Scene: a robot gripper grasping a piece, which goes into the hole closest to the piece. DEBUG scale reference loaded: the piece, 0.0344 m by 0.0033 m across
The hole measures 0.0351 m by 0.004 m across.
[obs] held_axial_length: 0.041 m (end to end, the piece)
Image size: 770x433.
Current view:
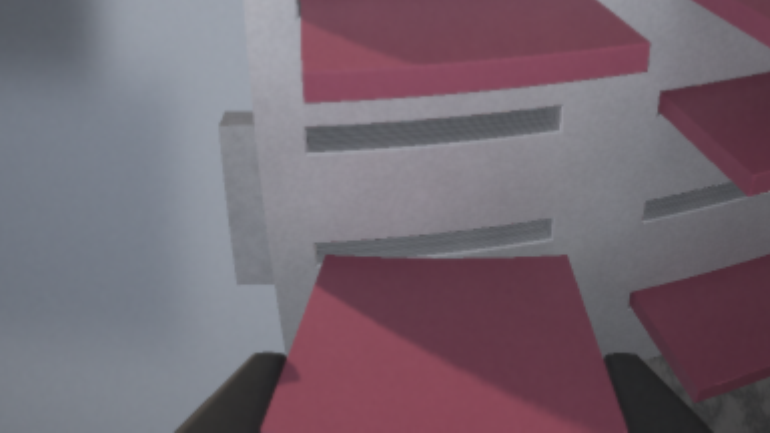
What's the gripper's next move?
Tilt the piece's tail end 8° to the right and 14° away from the viewer, pivoting on its leading end. Move the piece 1.4 mm toward the viewer. Then push it straight in.
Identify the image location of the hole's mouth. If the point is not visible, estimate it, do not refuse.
[437, 245]
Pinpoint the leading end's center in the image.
[446, 267]
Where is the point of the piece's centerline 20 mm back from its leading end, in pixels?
[445, 342]
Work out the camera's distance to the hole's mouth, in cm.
11.1 cm
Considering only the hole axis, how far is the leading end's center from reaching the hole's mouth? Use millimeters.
3.9 mm
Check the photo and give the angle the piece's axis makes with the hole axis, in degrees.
16
